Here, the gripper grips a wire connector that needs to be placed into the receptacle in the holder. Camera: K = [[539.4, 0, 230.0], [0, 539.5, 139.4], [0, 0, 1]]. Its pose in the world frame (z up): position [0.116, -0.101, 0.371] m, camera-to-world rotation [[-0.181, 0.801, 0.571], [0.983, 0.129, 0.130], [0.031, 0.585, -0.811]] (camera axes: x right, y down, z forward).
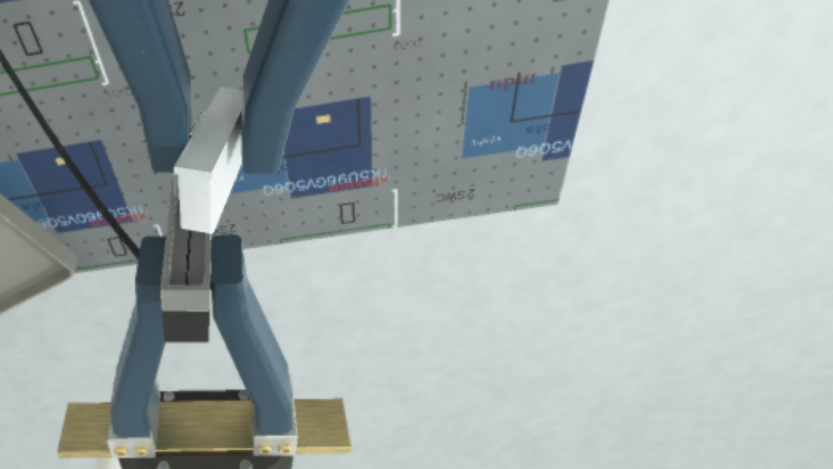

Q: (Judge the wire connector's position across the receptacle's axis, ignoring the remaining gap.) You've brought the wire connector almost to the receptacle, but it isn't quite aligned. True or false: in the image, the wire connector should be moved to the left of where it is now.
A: True
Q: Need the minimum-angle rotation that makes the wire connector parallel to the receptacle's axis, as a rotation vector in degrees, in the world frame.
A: [-1, 5, -1]
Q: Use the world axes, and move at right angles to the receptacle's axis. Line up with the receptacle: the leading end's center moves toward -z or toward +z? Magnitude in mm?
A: +z, 5.2 mm
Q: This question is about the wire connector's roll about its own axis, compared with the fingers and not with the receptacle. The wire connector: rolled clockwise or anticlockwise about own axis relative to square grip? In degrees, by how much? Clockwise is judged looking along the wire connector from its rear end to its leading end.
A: clockwise, 15 degrees
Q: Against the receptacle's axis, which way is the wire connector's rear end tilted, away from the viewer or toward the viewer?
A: away
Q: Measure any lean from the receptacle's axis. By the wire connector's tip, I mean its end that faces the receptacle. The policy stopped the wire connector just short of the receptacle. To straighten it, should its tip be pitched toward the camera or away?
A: Its tip should be pitched away from the camera.
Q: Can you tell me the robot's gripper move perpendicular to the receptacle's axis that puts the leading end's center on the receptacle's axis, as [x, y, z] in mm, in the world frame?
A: [1.4, -7.7, 5.2]
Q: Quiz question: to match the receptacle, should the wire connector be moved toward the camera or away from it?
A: Toward it
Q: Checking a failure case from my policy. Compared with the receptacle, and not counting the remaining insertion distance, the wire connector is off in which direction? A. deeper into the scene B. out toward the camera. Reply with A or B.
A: A
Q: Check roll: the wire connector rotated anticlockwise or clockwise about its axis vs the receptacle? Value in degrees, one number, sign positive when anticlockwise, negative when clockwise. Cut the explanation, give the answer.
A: -15
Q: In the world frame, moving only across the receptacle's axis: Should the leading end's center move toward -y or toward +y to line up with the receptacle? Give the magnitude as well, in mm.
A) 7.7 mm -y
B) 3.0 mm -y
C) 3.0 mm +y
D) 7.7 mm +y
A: A
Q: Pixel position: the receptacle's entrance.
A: [189, 226]
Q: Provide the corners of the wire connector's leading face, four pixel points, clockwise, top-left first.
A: [220, 145], [247, 148], [212, 234], [179, 228]
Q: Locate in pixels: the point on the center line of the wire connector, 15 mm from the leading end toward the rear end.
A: [216, 139]
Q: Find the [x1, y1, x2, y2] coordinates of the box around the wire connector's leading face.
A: [179, 145, 247, 234]
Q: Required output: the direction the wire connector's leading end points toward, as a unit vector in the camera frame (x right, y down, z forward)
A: [-0.01, 0.84, 0.55]
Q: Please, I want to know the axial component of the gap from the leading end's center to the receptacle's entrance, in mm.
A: 11.1 mm
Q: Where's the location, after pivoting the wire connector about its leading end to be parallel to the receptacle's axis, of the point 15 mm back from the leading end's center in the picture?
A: [218, 142]
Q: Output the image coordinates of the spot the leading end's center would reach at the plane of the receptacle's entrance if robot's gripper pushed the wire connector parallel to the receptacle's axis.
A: [216, 213]
